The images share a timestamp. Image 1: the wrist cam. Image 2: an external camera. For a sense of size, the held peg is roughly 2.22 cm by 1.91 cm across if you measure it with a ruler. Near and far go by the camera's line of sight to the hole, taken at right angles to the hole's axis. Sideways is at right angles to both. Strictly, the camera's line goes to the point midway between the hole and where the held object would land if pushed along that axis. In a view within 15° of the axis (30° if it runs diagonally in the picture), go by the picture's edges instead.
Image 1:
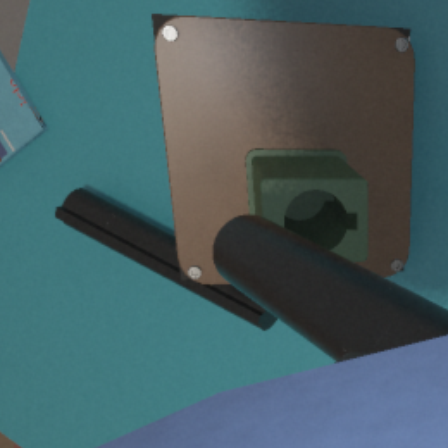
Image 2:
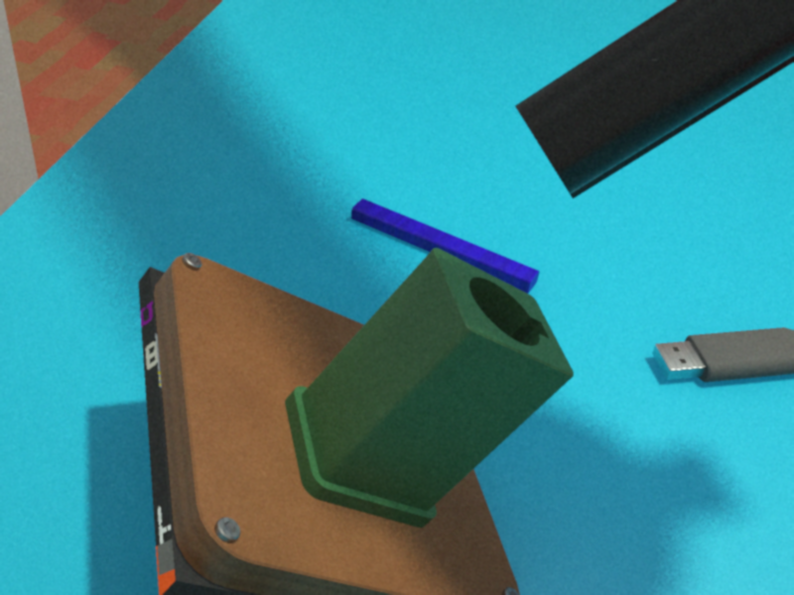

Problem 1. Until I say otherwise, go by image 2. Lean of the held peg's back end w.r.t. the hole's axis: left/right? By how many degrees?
Right, 15°
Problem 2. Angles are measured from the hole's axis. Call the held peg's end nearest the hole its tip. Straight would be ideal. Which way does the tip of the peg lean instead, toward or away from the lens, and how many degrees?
Toward the lens, 13°
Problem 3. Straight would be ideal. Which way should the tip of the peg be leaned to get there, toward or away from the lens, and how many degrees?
Away from the lens, 13°
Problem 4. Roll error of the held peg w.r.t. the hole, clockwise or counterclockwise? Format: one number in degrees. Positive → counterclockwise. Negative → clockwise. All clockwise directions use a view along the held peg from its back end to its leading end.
+2
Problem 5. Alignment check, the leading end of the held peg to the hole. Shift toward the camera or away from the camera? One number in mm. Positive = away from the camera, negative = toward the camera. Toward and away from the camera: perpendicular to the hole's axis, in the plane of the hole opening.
+14.2
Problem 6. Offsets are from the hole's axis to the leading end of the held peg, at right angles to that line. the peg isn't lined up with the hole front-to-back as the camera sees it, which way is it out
forward, toward the camera
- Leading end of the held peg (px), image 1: (248,251)
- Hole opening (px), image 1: (316,222)
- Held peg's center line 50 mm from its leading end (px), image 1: (343,309)
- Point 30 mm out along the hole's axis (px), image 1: (331,246)
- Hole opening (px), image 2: (504,310)
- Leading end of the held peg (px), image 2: (542,150)
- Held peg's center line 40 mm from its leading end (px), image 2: (739,24)
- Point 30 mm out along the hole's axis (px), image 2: (604,209)
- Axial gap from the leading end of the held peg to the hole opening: 33.2 mm
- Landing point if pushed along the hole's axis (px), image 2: (429,273)
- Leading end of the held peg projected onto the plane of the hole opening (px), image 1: (243,223)
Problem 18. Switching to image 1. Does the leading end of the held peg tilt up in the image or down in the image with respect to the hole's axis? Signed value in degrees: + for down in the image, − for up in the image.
-1
